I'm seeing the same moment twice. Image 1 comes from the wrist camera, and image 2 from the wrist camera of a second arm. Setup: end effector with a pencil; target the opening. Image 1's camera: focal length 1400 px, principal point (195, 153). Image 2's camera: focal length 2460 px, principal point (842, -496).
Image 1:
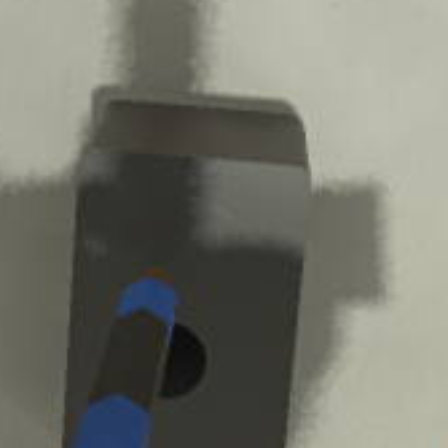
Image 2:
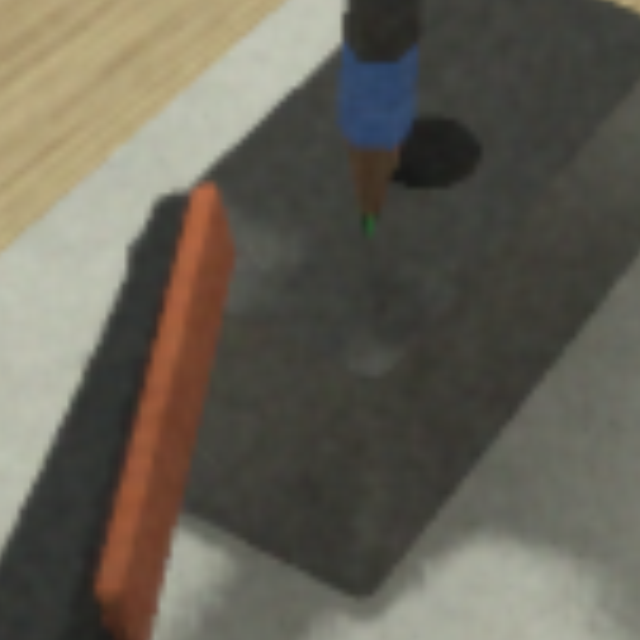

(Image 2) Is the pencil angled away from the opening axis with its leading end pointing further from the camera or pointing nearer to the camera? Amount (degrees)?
further, 1°

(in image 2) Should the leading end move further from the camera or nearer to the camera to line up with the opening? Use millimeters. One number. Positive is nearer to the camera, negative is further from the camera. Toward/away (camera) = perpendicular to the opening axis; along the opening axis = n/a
-15.1

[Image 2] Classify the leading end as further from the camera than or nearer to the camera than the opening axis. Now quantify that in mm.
nearer, 15.1 mm
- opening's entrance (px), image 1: (165, 360)
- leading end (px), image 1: (159, 266)
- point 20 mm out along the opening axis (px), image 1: (156, 410)
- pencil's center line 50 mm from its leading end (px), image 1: (127, 387)
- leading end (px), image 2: (367, 234)
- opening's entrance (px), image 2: (427, 152)
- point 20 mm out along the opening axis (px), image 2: (435, 33)
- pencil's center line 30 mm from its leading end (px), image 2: (380, 51)
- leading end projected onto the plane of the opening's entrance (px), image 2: (367, 235)
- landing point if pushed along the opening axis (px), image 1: (159, 265)

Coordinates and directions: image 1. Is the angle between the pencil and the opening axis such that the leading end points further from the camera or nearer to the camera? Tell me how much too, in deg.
0°
